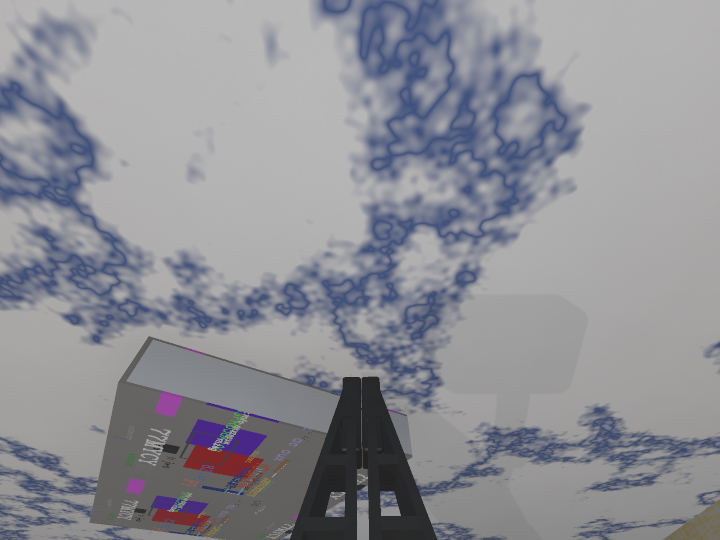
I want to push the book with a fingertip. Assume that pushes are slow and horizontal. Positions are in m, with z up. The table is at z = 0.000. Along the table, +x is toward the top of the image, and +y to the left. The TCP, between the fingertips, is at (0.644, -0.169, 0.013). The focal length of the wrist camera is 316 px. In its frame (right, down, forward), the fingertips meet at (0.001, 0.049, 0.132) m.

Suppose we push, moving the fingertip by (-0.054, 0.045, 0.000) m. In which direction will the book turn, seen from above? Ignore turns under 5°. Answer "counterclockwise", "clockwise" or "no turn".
no turn

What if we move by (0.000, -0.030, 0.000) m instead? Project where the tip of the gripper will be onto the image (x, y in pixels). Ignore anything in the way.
(433, 387)

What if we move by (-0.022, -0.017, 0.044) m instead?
(411, 536)

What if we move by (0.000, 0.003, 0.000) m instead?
(354, 387)
